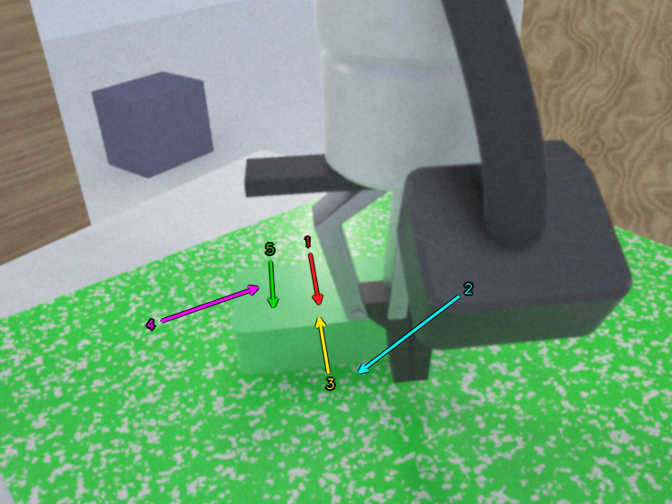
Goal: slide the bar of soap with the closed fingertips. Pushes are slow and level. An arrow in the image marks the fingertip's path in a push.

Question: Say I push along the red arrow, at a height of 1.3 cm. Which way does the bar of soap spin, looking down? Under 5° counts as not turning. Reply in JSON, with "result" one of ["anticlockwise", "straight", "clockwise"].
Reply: {"result": "straight"}
